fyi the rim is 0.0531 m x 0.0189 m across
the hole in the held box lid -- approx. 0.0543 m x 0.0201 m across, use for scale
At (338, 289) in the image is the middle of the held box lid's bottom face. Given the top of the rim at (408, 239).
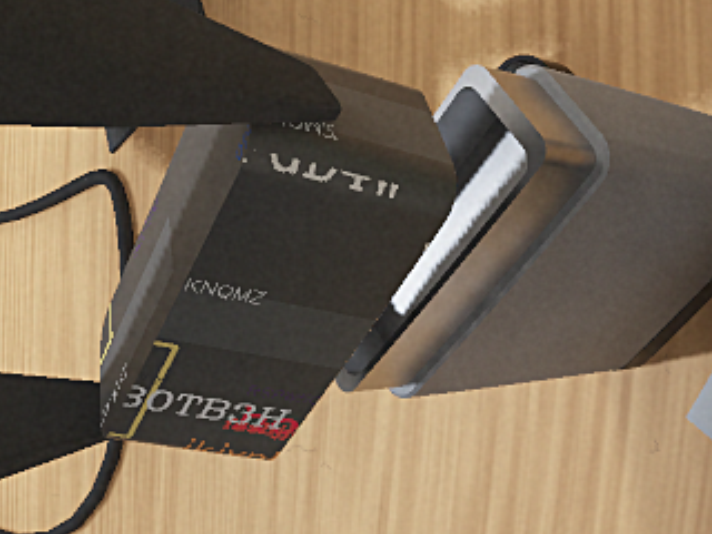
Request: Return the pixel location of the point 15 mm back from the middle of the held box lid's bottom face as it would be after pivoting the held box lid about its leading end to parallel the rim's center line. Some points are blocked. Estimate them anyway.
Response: (250, 290)

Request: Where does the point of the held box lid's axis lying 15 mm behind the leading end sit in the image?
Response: (236, 268)

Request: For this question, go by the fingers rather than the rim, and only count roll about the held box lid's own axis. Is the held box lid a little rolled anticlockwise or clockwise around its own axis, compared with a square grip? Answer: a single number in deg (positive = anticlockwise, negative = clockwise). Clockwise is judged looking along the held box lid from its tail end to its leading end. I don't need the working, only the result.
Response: -1

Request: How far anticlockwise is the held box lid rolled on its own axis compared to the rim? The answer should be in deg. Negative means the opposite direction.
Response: 0

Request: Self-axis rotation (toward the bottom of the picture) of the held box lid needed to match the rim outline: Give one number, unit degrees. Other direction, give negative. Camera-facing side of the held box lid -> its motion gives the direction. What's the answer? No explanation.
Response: 0

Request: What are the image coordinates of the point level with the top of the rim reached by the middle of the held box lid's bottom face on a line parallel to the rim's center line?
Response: (408, 288)

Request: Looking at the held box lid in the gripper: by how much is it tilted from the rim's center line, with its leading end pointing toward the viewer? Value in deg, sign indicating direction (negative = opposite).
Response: 16

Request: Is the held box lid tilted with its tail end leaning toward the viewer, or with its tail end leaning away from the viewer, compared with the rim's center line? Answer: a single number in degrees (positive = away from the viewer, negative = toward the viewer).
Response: 16

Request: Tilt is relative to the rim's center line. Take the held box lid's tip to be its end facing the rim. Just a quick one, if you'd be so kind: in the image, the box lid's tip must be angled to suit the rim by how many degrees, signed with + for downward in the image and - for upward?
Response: -11°

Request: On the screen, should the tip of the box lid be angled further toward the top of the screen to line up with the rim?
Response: Yes

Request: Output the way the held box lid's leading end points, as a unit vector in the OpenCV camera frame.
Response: [0.95, 0.19, 0.26]

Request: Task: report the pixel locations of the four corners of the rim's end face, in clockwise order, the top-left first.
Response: (474, 56), (553, 150), (345, 399), (295, 307)

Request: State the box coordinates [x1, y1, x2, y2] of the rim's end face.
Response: [295, 56, 553, 399]
